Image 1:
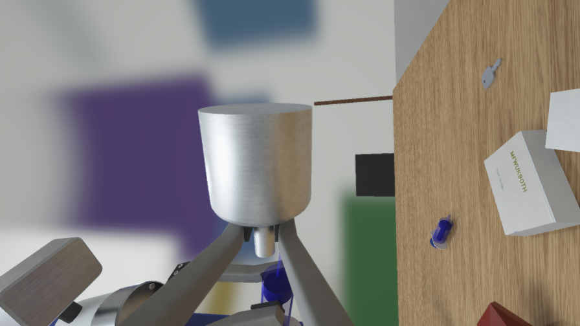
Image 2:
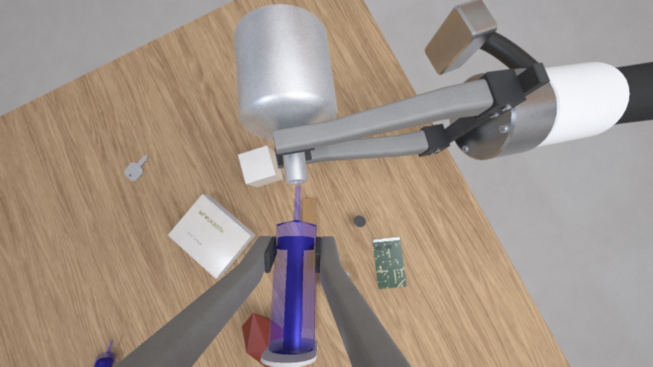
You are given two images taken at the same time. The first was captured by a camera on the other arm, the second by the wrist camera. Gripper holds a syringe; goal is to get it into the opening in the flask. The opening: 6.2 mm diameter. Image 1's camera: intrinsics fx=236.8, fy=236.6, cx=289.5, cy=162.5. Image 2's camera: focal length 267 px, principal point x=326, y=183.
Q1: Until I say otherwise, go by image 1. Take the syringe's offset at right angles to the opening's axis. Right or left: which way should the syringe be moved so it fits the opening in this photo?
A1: left

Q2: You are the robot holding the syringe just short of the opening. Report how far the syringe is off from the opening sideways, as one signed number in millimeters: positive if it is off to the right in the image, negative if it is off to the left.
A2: +10.2 mm

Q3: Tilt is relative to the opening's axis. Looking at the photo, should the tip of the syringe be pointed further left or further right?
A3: It should be pointed further left.

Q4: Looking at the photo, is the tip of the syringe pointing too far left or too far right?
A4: It's pointing too far right.

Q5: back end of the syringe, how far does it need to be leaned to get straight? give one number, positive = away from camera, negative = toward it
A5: -9°

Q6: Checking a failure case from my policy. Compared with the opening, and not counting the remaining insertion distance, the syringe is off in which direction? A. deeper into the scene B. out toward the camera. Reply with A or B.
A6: B
